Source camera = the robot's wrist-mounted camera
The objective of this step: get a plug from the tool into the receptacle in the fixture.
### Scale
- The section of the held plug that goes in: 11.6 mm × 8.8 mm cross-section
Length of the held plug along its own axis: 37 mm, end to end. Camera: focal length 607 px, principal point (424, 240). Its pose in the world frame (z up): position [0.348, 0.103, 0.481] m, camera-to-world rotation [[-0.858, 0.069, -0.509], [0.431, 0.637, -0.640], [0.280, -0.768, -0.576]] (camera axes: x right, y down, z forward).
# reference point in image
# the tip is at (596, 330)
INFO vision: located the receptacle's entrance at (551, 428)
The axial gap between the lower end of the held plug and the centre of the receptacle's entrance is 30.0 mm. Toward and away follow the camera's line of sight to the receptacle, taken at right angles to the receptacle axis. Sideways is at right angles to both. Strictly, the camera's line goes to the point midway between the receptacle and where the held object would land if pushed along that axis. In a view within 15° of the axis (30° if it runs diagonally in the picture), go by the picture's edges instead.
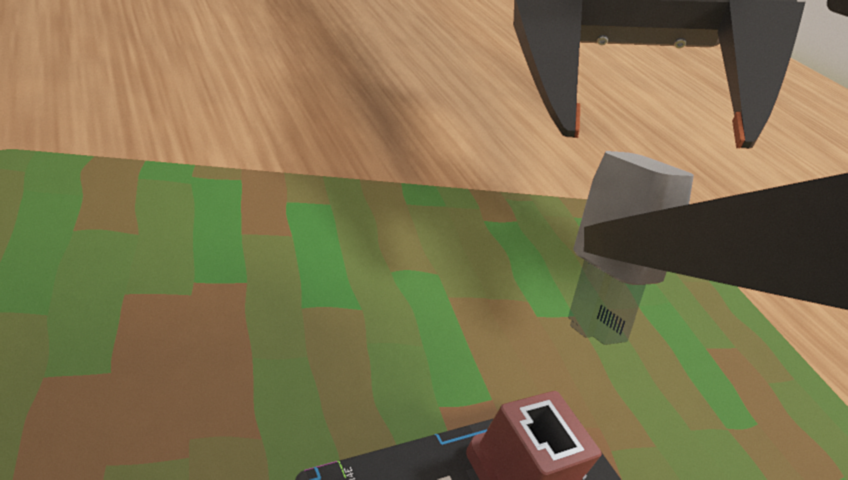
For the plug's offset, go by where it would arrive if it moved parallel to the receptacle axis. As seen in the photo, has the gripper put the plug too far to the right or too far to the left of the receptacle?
It has put it too far to the left.

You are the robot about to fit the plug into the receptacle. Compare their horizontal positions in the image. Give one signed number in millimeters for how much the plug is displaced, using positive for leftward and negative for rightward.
+3.6 mm

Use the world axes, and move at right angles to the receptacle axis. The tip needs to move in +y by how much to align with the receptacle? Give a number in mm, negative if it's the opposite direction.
4.1

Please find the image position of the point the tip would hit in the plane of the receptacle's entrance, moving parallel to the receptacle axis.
(541, 414)

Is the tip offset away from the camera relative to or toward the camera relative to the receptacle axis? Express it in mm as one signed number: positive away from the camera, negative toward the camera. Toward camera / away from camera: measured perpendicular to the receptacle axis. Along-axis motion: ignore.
2.0

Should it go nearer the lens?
Yes

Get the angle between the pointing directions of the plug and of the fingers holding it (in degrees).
68°

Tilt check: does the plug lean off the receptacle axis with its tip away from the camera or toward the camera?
toward

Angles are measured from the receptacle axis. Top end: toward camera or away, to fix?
toward

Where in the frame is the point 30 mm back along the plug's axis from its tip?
(637, 197)

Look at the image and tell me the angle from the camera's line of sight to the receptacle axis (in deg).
45°

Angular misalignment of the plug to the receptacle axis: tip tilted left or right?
right

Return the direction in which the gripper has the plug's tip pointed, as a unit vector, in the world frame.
[0.04, 0.30, -0.95]

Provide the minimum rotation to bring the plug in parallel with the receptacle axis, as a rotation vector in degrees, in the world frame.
[-17, 2, 0]

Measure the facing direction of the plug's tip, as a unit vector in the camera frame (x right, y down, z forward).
[-0.17, 0.92, 0.34]

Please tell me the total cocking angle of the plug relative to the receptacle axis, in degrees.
17°
